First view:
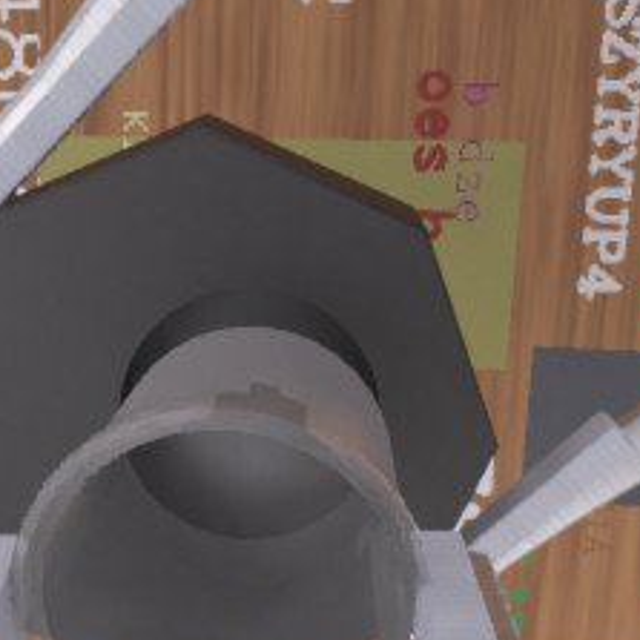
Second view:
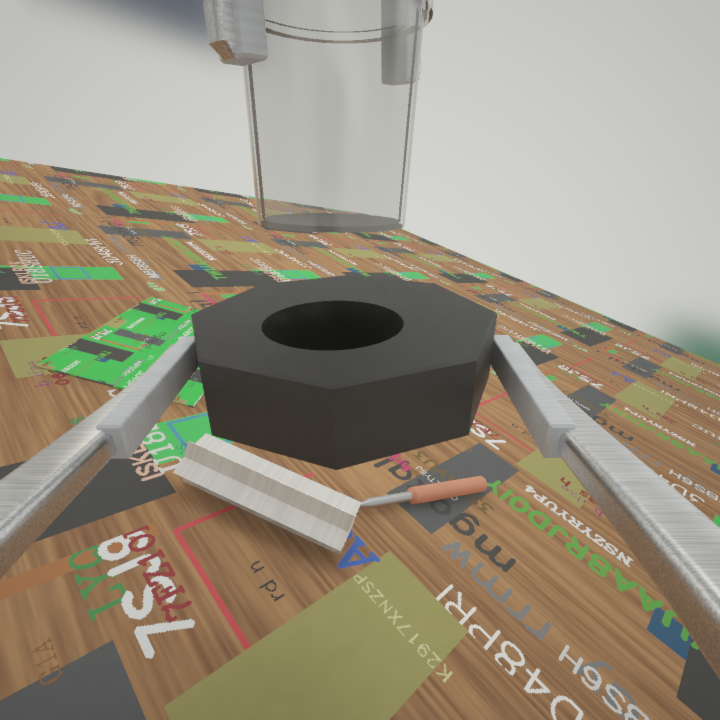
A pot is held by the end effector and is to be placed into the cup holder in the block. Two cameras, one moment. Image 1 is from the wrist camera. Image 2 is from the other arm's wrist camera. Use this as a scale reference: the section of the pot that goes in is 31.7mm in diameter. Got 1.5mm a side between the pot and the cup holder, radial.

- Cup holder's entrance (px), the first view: (249, 419)
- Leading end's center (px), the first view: (252, 463)
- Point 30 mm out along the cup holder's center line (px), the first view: (241, 500)
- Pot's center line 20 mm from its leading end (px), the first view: (237, 530)
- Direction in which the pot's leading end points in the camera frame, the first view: [0.08, -0.43, 0.90]
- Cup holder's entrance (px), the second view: (333, 321)
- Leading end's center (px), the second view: (332, 223)
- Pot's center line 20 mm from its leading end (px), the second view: (331, 119)
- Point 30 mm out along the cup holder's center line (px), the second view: (328, 191)
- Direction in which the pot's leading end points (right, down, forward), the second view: [-0.02, 0.92, 0.39]
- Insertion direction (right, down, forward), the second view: [0.01, 0.90, 0.43]
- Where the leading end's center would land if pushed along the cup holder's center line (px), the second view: (335, 325)
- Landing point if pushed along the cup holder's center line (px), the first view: (256, 404)

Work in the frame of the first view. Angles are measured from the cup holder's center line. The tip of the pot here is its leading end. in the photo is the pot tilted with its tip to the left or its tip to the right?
right

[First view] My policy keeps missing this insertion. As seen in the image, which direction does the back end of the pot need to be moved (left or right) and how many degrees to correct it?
Right, 3 degrees

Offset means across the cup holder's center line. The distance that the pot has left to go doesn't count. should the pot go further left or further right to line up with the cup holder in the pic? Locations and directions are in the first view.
further left

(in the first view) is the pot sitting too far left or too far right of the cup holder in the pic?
too far right

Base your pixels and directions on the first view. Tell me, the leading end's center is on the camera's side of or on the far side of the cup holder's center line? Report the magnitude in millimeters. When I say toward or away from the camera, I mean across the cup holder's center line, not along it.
2.1 mm to the camera's side

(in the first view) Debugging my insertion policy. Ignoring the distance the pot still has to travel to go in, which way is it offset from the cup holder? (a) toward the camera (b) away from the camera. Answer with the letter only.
a

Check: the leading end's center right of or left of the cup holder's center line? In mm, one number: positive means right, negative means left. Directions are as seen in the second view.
0.6
